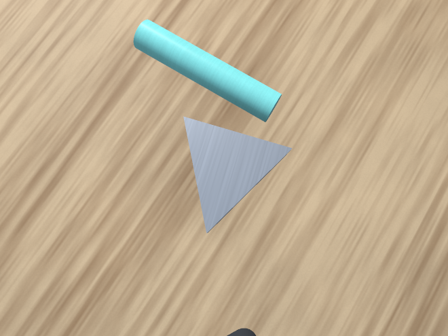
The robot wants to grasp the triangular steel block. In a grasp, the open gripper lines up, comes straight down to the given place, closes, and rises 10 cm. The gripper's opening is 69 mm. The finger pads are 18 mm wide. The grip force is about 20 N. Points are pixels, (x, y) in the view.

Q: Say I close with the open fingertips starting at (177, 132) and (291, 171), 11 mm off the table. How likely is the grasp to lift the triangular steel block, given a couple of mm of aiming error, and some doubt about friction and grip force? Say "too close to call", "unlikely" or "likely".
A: likely
